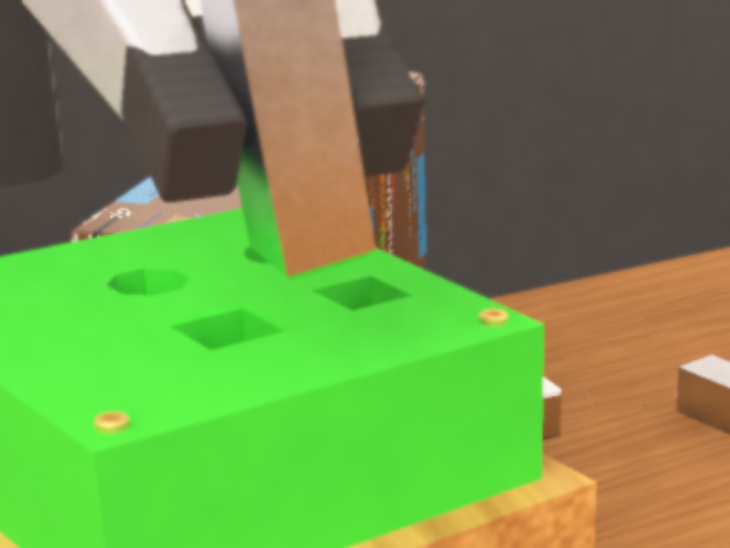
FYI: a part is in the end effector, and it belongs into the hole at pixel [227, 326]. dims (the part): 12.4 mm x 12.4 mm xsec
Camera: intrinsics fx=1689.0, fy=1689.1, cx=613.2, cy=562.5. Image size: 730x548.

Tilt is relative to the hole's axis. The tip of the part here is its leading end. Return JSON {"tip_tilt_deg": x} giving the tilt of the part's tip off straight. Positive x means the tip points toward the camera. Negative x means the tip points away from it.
{"tip_tilt_deg": -4.2}
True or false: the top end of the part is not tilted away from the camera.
True
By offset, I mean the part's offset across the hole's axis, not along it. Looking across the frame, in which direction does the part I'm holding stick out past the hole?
To the right.
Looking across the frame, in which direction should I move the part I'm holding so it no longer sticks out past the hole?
To the left.
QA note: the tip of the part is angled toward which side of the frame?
Right
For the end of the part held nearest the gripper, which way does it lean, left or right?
left
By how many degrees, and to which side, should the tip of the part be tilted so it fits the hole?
7.0° to the left
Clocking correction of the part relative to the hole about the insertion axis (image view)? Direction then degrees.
CCW 9.9 deg
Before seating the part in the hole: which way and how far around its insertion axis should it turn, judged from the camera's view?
counterclockwise 9.9°
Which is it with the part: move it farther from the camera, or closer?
Move it farther from the camera, 28.5 mm.
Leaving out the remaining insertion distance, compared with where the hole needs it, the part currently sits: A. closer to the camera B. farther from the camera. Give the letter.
A
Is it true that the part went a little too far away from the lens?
No
